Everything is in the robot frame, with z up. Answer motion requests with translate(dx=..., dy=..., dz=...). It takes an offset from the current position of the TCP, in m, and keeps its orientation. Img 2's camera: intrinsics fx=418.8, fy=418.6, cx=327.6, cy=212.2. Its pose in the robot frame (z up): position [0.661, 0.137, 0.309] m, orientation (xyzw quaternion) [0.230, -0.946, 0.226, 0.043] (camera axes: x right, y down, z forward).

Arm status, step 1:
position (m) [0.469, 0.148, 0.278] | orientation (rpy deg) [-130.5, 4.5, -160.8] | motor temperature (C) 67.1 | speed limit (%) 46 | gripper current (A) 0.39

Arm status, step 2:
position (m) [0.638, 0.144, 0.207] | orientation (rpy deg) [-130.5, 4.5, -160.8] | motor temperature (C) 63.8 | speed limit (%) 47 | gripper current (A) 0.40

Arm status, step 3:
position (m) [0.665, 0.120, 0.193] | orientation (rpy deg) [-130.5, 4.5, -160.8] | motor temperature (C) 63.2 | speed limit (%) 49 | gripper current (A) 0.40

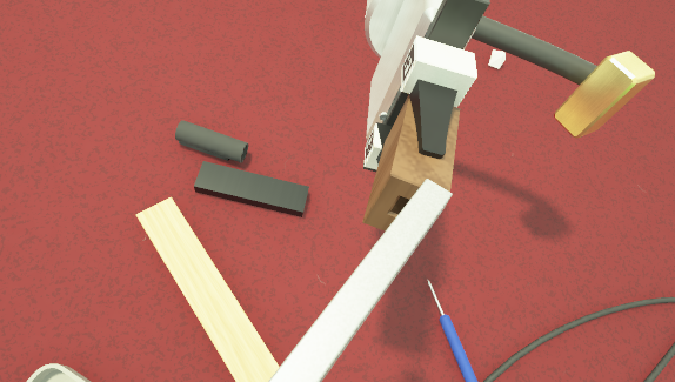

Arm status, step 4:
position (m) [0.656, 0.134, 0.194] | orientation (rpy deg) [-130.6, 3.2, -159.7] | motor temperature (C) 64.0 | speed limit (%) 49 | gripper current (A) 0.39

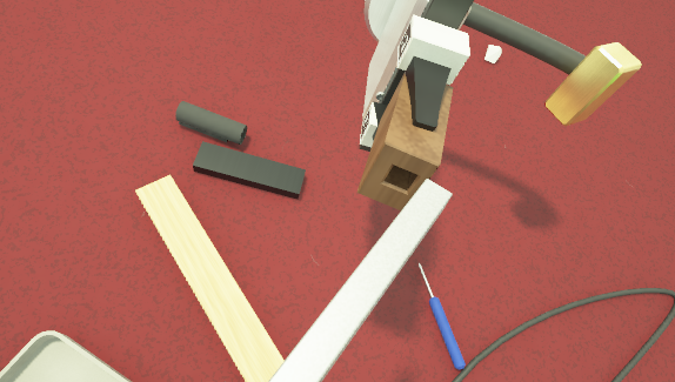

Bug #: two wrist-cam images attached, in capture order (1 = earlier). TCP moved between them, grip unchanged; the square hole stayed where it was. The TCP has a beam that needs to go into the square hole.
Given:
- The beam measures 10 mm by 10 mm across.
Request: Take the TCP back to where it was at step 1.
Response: translate(dx=-0.187, dy=0.014, dz=0.084)
